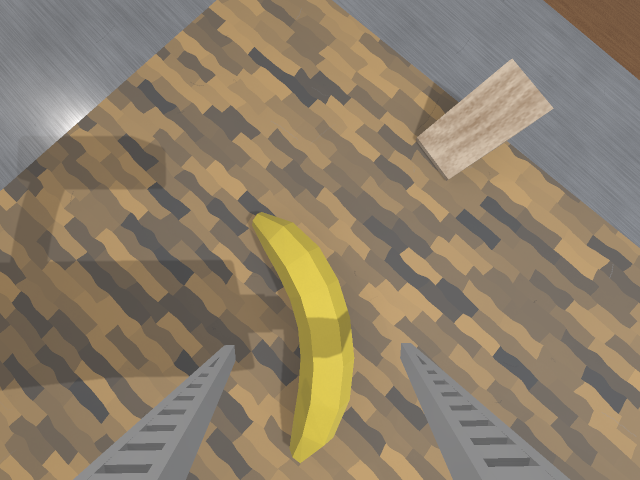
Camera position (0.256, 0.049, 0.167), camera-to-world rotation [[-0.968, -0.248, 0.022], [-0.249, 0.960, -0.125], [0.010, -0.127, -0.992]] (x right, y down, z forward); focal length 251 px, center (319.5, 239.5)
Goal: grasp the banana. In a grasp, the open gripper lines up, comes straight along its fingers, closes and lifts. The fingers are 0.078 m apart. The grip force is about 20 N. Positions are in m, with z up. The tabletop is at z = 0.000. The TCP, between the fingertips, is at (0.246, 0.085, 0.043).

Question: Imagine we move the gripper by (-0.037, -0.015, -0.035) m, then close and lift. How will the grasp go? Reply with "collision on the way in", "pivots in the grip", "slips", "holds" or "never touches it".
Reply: collision on the way in
